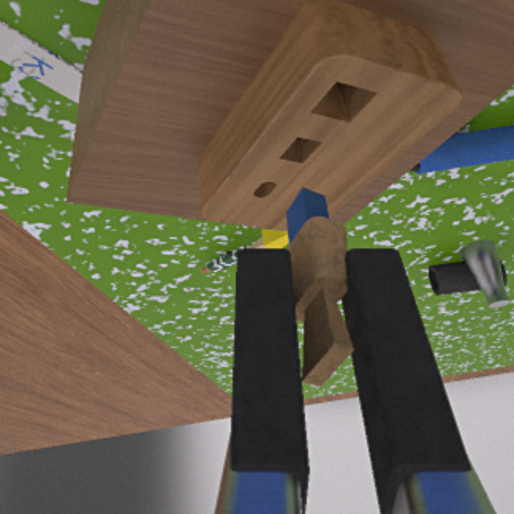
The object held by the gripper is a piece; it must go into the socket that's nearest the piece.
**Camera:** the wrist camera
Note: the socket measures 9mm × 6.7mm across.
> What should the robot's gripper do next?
Swing the piece's tail end 2.0° right and 21.8° away from the camera, pivoting on its tip. Move the piece 1.2 mm right and 2.3 mm towards the camera. Then guide it straight in.

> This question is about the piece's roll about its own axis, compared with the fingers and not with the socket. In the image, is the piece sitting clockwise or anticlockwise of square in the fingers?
clockwise

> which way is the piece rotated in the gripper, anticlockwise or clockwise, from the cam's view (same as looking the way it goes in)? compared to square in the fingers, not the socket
clockwise

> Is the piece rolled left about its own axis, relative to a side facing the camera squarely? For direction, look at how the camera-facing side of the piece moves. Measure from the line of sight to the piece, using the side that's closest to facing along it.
no

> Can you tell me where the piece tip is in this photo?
(305, 203)

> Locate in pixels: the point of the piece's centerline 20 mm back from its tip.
(314, 271)

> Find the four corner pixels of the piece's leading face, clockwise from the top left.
(302, 186), (324, 194), (307, 219), (285, 211)

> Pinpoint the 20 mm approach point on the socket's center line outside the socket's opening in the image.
(316, 228)

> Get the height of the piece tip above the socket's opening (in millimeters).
12.5

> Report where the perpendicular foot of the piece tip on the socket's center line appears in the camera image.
(309, 197)

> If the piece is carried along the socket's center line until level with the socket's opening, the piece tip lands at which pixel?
(296, 156)

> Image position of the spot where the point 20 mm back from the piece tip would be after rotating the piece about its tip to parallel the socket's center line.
(322, 291)
